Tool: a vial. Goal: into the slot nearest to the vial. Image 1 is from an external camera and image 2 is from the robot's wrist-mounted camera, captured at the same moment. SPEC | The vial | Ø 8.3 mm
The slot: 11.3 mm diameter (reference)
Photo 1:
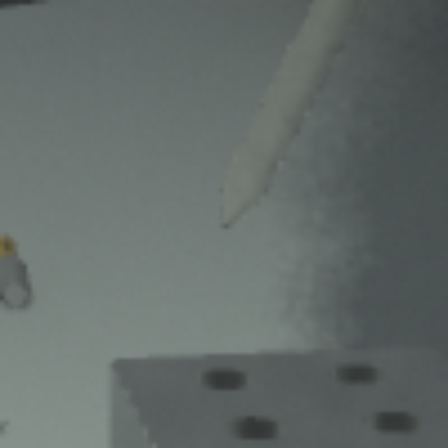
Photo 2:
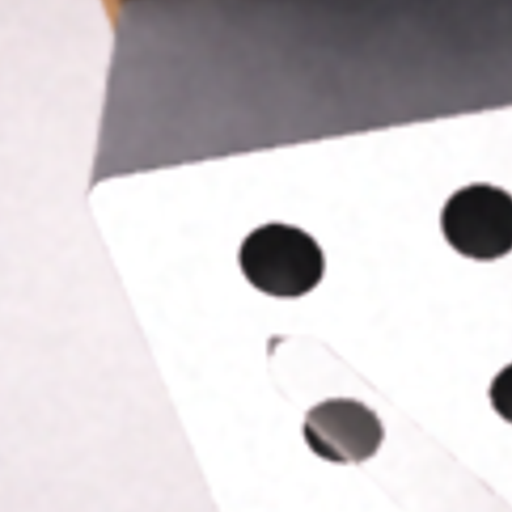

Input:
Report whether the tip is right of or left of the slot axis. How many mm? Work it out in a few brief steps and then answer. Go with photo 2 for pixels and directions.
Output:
Tip at (272, 341), slot at (282, 261)
Gap along the axis ≈ 28.7 mm
Pushed straight in, it lands at (271, 234)
Its miss has a component of 10.0 px left
Scale that way ≈ 8.24 px/mm
Offset = 10.0 / 8.24 = 1.2 mm
Answer: left, 1.2 mm

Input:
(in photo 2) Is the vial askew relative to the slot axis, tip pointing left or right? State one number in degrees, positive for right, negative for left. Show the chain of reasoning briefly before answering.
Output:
Tip at (272, 341)
30 mm back along its center line: (399, 456)
If it were straight, that would be at (274, 478)
The difference has a component of 125.9 px right
At about 9.89 px/mm, that's 125.9 / 9.89 = 12.7 mm
Its rear end leans asin(12.7 / 30) = 25° that way, so its tip points left
Answer: -25

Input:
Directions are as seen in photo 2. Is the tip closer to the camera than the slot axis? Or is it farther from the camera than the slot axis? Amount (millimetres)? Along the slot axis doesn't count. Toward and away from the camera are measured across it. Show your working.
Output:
Photo 2: tip at (272, 341), slot at (282, 261)
Photo 1: tip at (224, 225), slot at (223, 379)
Let g be the gap along the axis, d the offset away from photo 2's camera, and s the offset to the right in photo 2
s ≈ -1.2 mm
In photo 2 it looks 9.1 mm out along the axis: 0.43 g + 0.9 d + 0.01 s = 9.1
In photo 1 it looks 28.3 mm out along the axis: 0.94 g - 0.34 d - 0.02 s = 28.3
Solving: g = 28.8 mm, d = -3.6 mm
Answer: closer, 3.6 mm
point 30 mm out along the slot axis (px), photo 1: (229, 224)
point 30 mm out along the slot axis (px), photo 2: (284, 374)
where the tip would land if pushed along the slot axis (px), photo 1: (219, 372)

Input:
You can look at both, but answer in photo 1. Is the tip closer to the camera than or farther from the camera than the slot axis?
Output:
farther

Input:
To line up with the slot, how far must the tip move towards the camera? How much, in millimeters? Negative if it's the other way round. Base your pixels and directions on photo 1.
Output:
+3.7
